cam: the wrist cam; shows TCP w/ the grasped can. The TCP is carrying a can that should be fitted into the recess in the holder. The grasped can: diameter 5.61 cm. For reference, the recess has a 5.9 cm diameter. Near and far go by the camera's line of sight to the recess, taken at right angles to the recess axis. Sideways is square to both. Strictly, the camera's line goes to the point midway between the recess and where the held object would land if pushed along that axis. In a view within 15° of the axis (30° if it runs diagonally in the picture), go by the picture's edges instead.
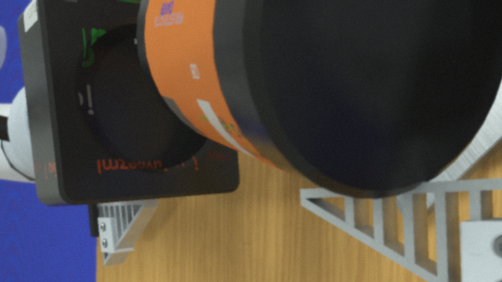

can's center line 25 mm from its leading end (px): x=267, y=43
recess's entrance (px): x=154, y=96
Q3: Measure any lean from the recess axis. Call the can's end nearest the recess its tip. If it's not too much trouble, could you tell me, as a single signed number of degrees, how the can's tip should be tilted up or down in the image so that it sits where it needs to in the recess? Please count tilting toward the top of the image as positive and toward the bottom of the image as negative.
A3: -8.4°
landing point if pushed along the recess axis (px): x=133, y=88
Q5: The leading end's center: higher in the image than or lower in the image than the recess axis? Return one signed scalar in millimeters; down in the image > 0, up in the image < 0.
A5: -5.8
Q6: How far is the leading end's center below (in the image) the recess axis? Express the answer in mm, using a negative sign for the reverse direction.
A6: -5.8
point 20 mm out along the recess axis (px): x=176, y=87
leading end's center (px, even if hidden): x=232, y=43
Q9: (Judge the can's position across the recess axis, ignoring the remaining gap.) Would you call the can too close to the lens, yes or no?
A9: Yes
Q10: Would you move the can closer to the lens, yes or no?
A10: No
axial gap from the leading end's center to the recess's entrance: 74.7 mm
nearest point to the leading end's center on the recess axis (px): x=257, y=55
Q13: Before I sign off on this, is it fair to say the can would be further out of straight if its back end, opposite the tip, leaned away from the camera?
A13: No
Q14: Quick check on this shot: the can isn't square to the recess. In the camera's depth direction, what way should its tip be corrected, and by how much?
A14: Toward the camera, 15.9°
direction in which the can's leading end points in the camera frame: [-0.46, -0.28, 0.85]
